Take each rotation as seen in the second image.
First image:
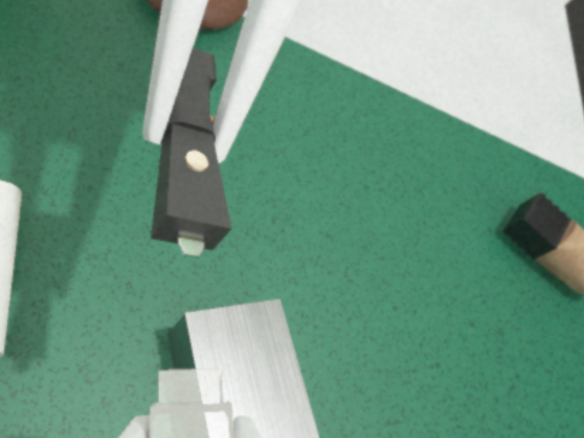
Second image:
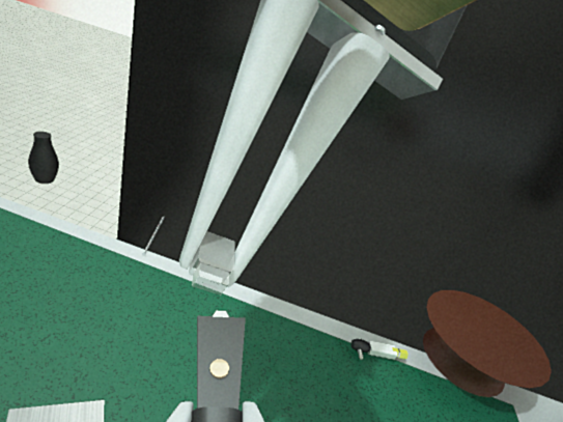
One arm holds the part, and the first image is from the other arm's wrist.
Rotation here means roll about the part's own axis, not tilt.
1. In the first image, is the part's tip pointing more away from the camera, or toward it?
Toward

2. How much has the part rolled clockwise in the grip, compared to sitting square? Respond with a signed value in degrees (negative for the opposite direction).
+5
